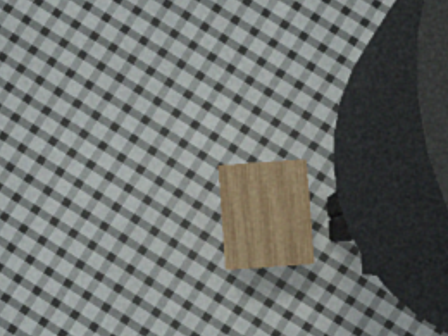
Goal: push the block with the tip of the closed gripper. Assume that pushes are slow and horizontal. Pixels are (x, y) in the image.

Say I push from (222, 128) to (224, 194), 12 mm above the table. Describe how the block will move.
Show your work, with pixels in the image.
In the image, it goes mostly down.
The center of mass is at (261, 220).
The push's line passes left of the center of mass.
Pushing down, left of the center of mass, turns it counterclockwise.
Answer: It slides, and turns counterclockwise by about 10° (seen from above).
